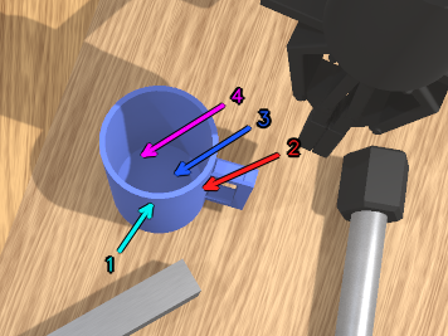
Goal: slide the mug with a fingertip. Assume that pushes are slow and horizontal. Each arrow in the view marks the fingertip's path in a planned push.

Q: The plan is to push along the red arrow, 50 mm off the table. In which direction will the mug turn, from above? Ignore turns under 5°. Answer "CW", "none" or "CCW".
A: CW
